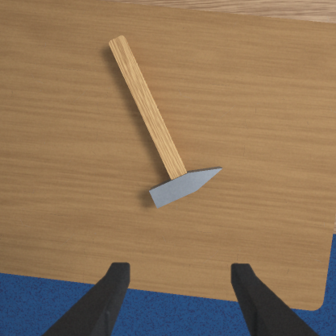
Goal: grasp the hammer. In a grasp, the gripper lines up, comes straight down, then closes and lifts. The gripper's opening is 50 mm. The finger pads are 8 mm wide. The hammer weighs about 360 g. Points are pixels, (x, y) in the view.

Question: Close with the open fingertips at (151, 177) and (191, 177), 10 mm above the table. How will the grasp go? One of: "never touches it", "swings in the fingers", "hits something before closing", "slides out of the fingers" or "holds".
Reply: hits something before closing
